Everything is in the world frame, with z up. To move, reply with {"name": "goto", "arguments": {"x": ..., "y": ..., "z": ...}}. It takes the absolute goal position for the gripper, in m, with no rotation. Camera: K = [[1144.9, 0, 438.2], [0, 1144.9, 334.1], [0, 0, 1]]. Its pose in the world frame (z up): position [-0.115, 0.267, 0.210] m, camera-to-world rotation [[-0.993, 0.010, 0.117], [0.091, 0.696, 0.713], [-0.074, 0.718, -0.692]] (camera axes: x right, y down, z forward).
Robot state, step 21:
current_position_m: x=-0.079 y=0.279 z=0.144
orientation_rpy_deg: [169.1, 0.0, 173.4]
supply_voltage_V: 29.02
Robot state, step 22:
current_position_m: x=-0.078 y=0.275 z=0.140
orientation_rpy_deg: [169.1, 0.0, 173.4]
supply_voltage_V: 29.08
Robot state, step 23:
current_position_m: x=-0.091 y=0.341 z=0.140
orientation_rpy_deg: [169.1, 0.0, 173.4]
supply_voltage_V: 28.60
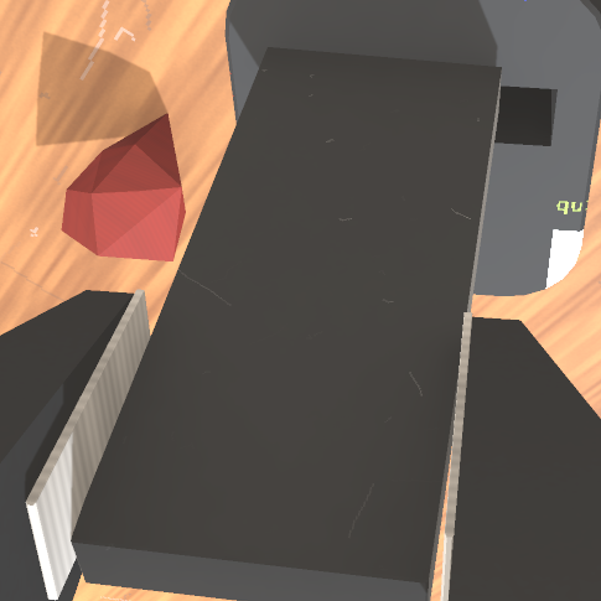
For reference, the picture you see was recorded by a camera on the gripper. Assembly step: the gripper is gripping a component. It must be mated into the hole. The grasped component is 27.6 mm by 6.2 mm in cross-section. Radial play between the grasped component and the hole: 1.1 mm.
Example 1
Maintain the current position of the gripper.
{"name": "goto", "arguments": {"x": -0.091, "y": 0.341, "z": 0.140}}

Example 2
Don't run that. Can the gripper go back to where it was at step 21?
{"name": "goto", "arguments": {"x": -0.079, "y": 0.279, "z": 0.144}}

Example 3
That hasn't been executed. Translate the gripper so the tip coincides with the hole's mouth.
{"name": "goto", "arguments": {"x": -0.096, "y": 0.346, "z": 0.139}}
